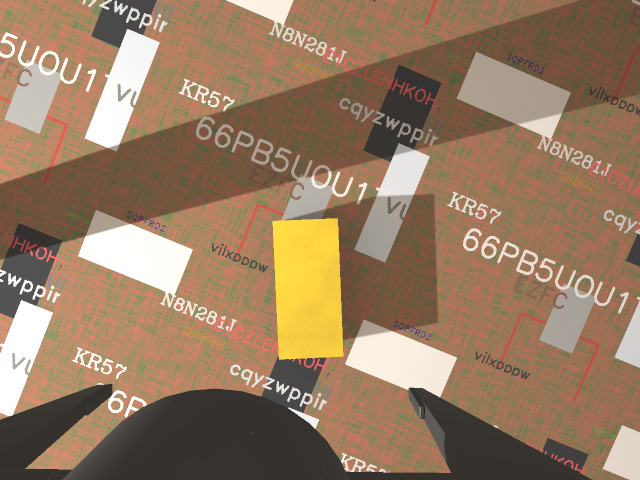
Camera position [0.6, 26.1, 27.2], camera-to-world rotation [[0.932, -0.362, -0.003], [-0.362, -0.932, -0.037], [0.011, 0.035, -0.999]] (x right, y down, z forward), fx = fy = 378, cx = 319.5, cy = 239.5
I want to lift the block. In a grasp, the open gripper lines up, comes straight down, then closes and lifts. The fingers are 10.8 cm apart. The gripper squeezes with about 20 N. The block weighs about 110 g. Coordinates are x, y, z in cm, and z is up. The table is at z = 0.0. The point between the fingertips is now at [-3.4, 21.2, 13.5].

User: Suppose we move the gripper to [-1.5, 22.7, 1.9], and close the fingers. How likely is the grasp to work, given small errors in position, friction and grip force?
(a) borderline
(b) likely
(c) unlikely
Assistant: b

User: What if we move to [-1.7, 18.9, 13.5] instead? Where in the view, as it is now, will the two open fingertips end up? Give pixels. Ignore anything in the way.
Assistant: [182, 431] and [475, 434]

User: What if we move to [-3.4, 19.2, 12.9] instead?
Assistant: [142, 429] and [423, 432]

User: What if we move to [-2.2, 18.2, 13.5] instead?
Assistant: [175, 453] and [468, 456]

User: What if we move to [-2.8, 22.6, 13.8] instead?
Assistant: [110, 351] and [413, 354]

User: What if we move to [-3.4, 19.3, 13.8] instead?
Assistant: [130, 442] and [429, 445]

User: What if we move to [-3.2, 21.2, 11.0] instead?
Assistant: [149, 364] and [398, 367]

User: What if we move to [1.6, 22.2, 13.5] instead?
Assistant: [231, 314] and [526, 318]

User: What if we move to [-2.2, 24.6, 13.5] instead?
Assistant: [110, 292] and [408, 296]
